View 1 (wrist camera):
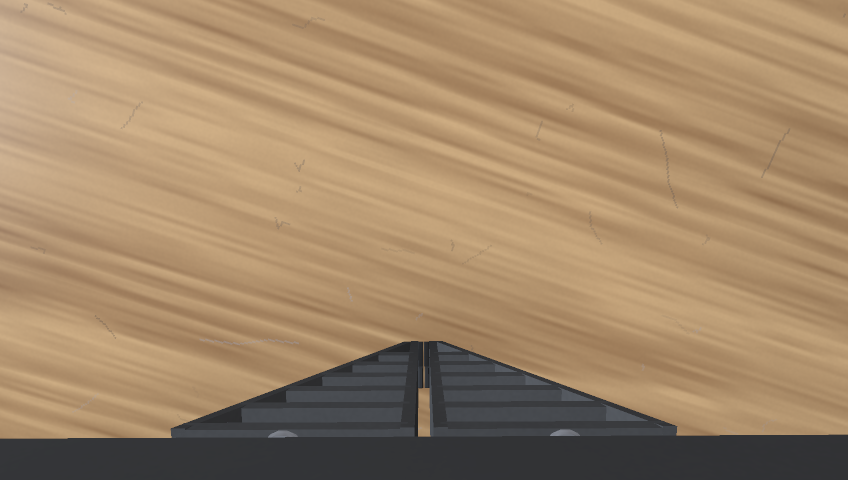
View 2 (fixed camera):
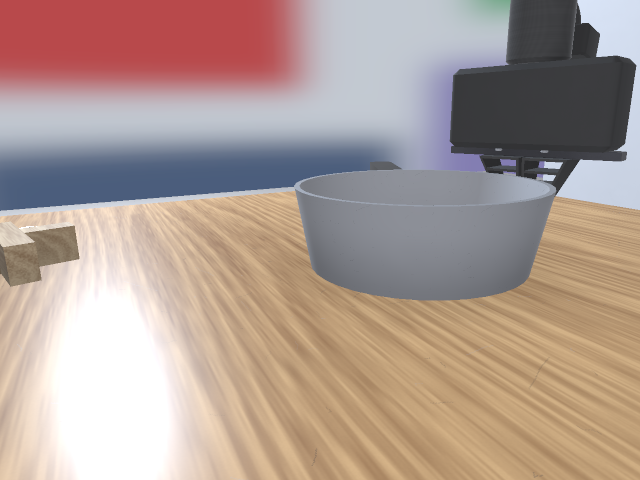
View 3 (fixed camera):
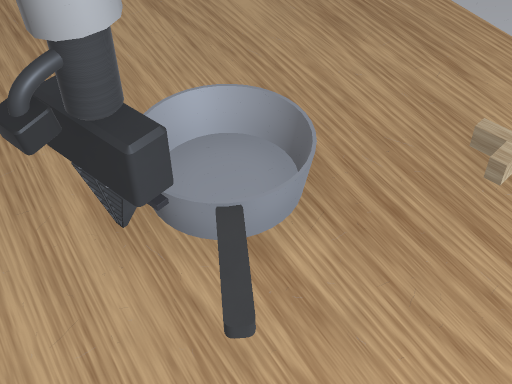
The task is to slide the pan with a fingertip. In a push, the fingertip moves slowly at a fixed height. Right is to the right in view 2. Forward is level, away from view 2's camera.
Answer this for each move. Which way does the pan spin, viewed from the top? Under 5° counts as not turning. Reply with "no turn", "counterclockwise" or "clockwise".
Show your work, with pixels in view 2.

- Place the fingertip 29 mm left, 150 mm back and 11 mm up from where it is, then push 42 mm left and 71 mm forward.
Center of mass: [414, 232]
Path: [590, 291] to [461, 251]
The line of the push goes through the center of mass.
That leaves almost no lever to turn it.
Answer: no turn
